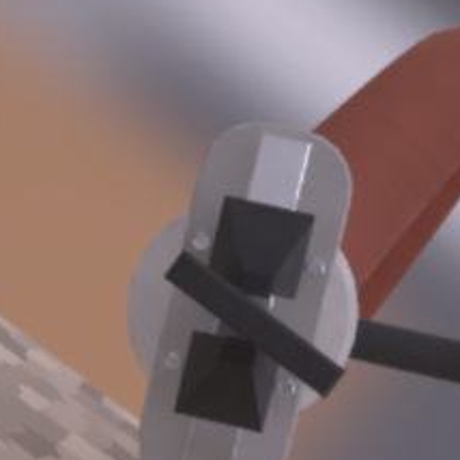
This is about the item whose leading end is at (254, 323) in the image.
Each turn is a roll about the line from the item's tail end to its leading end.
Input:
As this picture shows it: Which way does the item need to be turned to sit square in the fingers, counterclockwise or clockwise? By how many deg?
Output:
Counterclockwise, 24 degrees
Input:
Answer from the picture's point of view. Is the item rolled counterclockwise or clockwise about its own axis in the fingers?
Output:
Clockwise
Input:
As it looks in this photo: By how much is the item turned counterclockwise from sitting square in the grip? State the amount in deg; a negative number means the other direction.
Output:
-24
